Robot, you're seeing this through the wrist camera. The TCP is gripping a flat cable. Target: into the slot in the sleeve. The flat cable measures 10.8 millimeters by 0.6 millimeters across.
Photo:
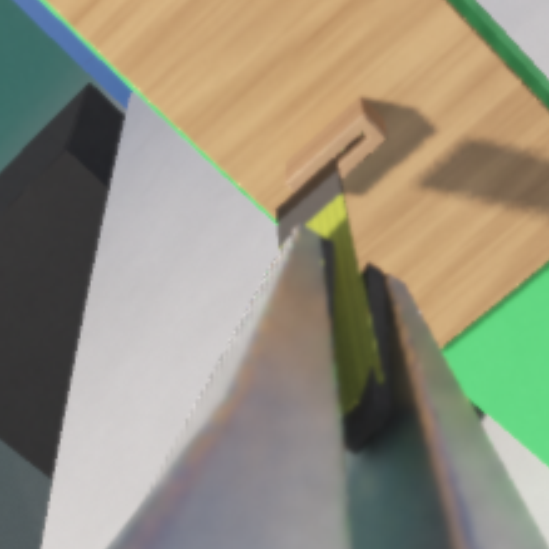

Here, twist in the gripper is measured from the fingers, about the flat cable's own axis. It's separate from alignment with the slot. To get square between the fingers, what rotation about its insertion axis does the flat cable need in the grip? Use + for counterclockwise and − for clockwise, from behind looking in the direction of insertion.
14°

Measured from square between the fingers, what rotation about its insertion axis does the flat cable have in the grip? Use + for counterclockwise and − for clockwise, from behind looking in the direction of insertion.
-14°

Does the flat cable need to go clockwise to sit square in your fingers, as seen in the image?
No

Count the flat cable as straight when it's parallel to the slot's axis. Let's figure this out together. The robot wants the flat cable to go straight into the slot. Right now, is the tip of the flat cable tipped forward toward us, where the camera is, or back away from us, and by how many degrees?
Forward toward us, 3 degrees.

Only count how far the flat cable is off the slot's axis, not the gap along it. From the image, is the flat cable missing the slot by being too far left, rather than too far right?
Yes

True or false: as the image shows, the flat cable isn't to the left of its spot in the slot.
False

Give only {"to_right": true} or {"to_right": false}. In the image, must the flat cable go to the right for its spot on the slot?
{"to_right": true}

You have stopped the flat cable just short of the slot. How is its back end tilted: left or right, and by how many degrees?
Right, 3°

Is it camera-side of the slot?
Yes.

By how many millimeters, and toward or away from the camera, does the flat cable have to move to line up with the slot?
1.5 mm away from the camera.
